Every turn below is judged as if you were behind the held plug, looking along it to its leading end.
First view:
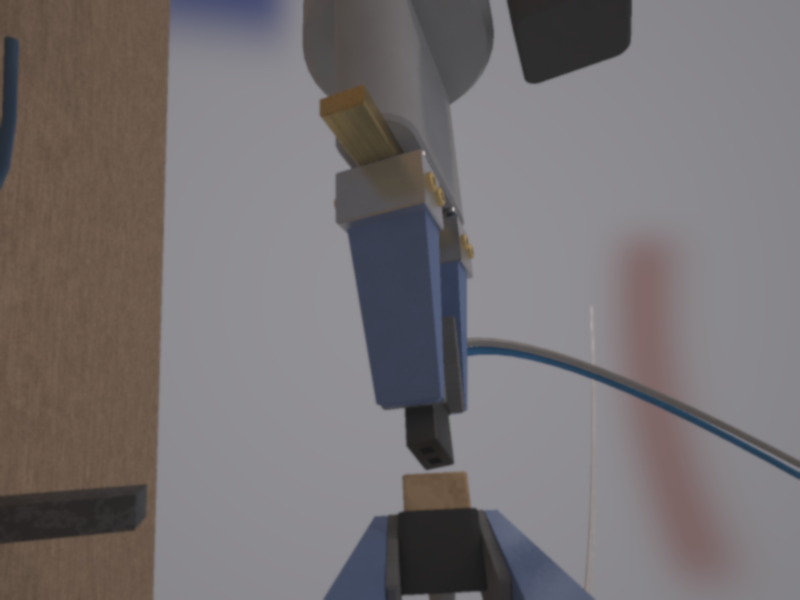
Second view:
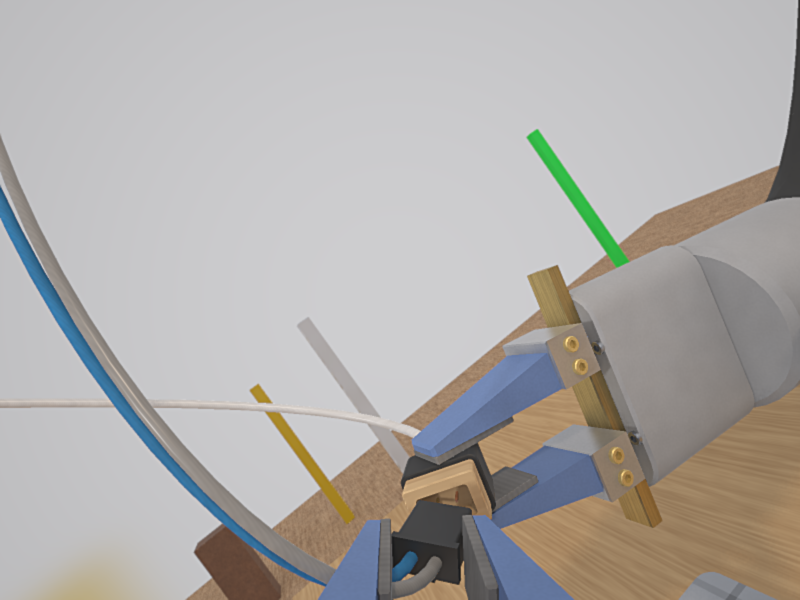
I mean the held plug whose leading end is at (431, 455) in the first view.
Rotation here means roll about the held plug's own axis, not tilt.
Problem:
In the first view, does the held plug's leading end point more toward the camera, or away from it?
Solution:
toward
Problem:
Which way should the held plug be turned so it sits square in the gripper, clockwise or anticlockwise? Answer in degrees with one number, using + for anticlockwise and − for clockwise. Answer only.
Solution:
-2
